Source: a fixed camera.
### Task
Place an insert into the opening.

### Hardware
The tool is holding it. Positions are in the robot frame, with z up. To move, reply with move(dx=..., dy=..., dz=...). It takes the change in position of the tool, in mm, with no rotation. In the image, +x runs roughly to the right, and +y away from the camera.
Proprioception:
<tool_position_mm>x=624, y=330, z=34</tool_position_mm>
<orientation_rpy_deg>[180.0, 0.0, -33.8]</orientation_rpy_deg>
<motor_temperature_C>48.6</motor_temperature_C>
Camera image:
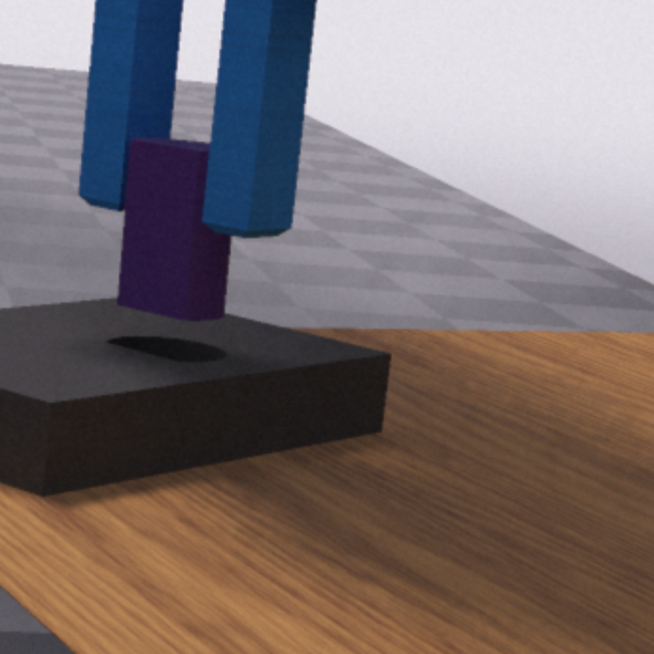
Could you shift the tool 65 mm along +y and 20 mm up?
move(dx=0, dy=65, dz=20)
